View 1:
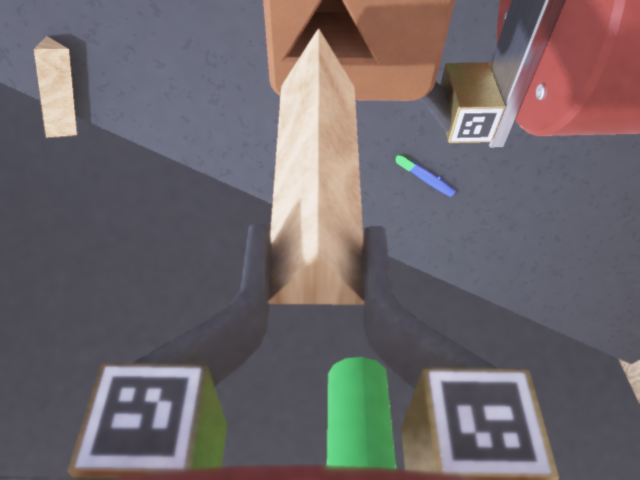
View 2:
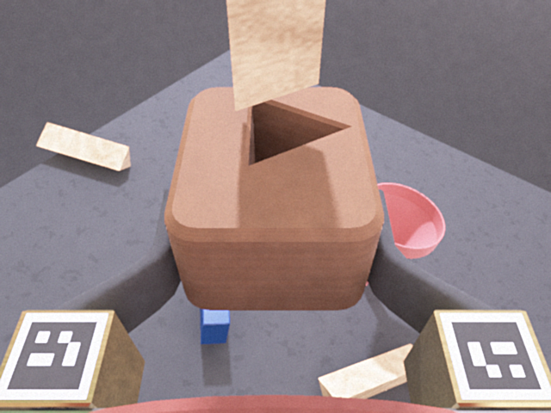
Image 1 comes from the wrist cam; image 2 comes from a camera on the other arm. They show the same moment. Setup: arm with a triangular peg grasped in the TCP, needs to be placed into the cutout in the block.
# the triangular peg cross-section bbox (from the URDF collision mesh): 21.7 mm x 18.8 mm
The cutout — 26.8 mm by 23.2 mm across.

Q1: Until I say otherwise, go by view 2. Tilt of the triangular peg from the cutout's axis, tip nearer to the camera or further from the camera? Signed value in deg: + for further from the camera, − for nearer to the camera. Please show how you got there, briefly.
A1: If it were straight, the triangular peg would be seen about 58° from end-on
It's seen about 58° from end-on
Its back end leans 58 - 58 = 0°
=> 0

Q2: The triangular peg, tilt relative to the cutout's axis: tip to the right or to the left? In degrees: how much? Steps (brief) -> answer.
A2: Tip at (264, 83)
10 mm back along its center line: (264, 43)
If it were straight, that would be at (264, 43)
The difference has a component of 0.0 px to the left
At about 4.59 px/mm, that's 0.0 / 4.59 = 0.0 mm
Its back end leans asin(0.0 / 10) = 0° that way
=> 0°

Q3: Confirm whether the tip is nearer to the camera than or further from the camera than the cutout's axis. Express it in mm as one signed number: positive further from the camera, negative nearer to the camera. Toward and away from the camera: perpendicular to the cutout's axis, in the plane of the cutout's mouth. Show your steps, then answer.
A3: View 2: tip at (264, 83), cutout at (281, 126)
View 1: tip at (318, 68), cutout at (331, 36)
Let g be the gap along the axis, d the offset away from view 2's camera, and s the offset to the right in view 2
s ≈ -4.1 mm
In view 2 it looks 9.8 mm out along the axis: 0.8 g + 0.61 d + 0.01 s = 9.8
In view 1 it looks -3.9 mm across the axis (right is positive): -1.0 d + 0.05 s = -3.9
Solving: g = 9.5 mm, d = 3.7 mm
=> 3.7
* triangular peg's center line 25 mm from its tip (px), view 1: (317, 128)
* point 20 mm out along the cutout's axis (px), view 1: (331, 80)
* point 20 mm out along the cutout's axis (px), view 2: (283, 49)
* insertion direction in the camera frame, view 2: [0.00, 0.67, 0.74]
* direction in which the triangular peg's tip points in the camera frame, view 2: [0.00, 0.67, 0.74]
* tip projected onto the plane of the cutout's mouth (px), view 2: (265, 117)
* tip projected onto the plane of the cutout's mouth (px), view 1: (318, 48)

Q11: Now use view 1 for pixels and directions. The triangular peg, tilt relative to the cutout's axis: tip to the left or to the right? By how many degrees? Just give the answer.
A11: 0°
